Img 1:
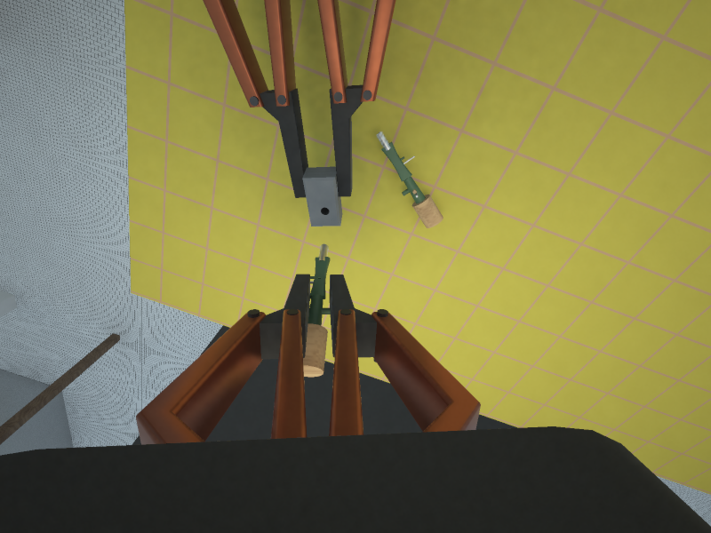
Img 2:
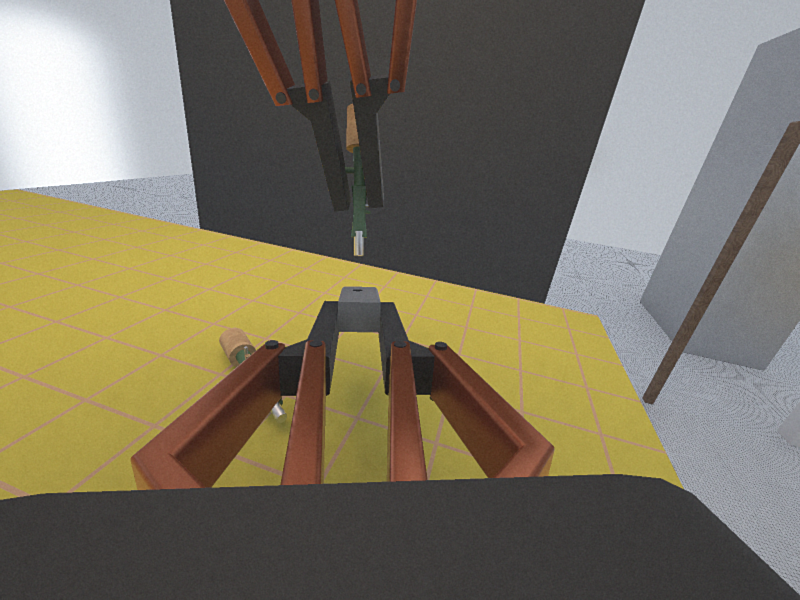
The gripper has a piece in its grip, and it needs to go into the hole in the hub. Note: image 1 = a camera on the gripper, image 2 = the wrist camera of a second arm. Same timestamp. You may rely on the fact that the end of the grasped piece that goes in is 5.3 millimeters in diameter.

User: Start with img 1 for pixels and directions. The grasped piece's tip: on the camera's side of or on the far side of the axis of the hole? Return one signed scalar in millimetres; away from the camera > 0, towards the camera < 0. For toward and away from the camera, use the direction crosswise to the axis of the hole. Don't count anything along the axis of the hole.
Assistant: +14.7
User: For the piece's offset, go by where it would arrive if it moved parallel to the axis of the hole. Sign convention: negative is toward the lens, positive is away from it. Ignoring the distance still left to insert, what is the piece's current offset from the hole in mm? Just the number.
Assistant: 14.7
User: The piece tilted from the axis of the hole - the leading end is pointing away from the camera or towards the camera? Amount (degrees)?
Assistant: 9 degrees towards
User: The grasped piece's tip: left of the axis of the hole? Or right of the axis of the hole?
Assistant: right
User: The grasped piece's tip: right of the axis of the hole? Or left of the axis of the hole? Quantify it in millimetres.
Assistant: 4.4 mm right
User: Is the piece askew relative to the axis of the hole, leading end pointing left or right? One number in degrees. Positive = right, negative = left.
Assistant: -3
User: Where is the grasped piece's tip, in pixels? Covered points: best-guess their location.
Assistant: (324, 246)
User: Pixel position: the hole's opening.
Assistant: (325, 211)
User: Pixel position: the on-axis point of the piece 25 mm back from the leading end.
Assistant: (320, 278)
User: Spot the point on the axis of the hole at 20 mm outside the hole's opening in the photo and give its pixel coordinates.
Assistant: (320, 229)
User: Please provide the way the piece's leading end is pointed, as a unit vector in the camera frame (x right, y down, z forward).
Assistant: [0.04, -0.79, 0.62]
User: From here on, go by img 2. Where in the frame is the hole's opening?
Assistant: (357, 290)
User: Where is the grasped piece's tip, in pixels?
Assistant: (358, 255)
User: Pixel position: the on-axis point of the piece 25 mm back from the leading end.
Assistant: (359, 210)
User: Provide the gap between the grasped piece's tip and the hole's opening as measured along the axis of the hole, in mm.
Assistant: 16.9
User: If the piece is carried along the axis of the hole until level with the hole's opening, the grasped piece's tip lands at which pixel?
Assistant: (358, 285)
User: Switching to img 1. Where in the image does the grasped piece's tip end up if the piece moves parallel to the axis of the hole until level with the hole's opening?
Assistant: (327, 231)
